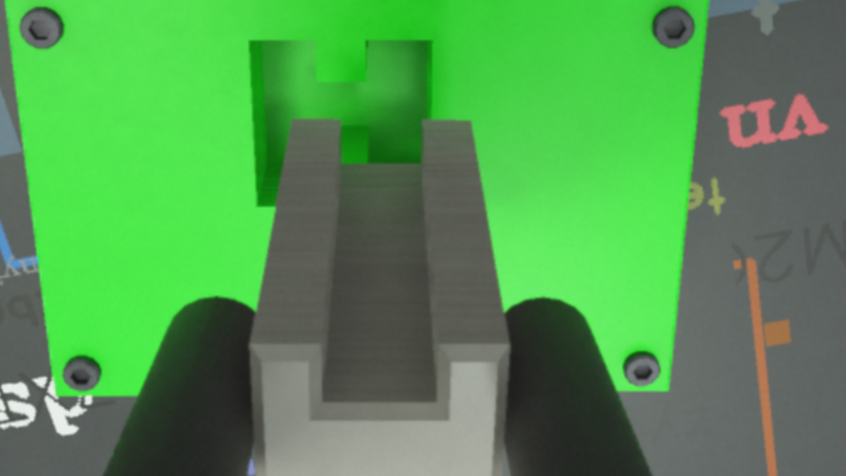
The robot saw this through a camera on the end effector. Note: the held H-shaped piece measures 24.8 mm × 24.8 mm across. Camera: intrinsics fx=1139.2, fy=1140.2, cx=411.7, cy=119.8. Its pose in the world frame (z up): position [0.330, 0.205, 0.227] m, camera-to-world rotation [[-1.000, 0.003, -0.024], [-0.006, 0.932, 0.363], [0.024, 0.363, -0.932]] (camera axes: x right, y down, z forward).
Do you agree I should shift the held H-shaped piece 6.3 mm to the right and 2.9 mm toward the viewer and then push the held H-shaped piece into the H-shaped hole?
Not yet. That move goes the wrong way. Tilt the held H-shaped piece's back end 2° toward the viewer, pivoting on its tip. Shift the held H-shaped piece 6.3 mm to the left and 2.9 mm toward the viewer. Then push it straight in.
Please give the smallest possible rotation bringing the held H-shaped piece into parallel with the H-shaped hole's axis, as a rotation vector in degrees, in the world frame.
[2, 0, 0]
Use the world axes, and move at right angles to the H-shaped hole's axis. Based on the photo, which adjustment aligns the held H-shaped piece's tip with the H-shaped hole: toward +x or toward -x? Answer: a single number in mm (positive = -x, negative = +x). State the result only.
-6.2
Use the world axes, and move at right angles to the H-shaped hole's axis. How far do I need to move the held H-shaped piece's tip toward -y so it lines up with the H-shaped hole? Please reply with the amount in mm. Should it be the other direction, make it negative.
3.2
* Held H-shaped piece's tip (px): (381, 195)
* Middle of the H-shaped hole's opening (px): (342, 125)
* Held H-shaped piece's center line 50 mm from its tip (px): (379, 417)
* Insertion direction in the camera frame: [-0.02, -0.36, 0.93]
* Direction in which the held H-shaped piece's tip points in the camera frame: [-0.02, -0.40, 0.92]
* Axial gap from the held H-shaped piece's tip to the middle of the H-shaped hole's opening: 19.0 mm
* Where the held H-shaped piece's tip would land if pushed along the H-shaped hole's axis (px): (381, 144)
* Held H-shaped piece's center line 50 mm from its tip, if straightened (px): (380, 401)
